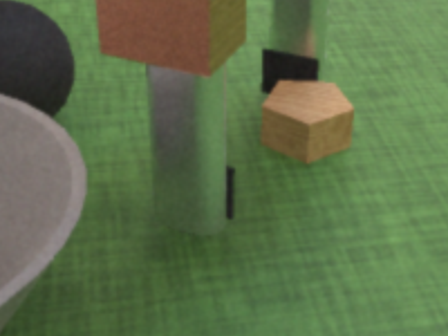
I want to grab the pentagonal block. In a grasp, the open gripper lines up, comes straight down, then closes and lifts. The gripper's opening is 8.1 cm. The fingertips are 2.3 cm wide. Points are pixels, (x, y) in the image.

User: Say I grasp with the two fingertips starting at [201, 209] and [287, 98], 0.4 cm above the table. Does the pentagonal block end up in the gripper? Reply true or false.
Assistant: true
